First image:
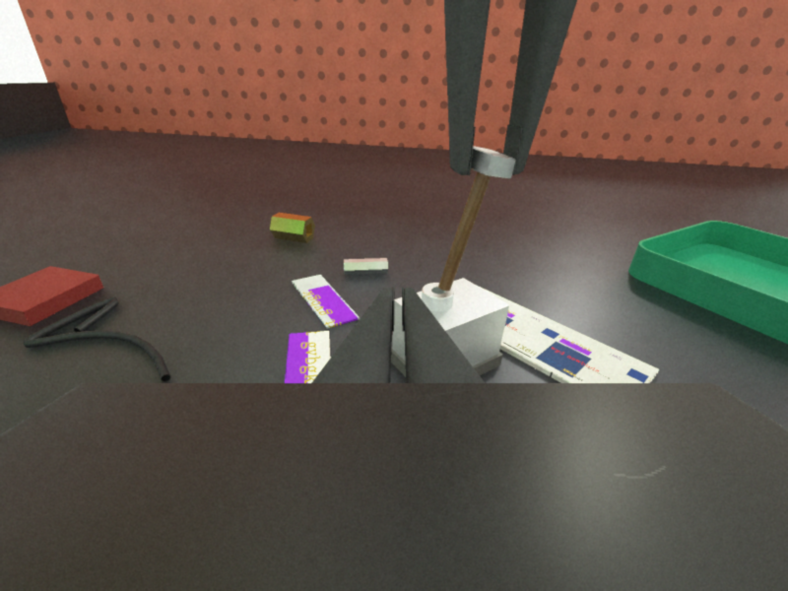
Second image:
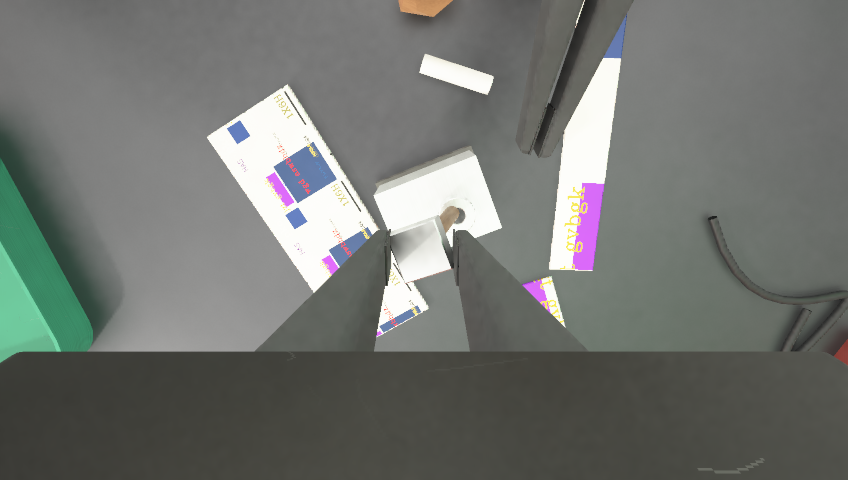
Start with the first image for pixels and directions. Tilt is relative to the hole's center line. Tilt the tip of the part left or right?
Right
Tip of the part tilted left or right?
Left
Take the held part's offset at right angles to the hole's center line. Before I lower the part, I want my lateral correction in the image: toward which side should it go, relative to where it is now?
The left.
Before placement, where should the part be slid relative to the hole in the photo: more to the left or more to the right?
It should be slid more to the left.
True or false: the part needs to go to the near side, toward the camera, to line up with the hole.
False
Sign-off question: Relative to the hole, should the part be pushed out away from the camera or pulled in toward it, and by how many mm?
Out away from the camera, 0.8 mm
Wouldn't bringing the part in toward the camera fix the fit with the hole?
No
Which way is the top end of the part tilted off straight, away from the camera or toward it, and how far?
Away from the camera, 4 degrees
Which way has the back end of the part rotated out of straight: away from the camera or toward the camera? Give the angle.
Away from the camera, 4°
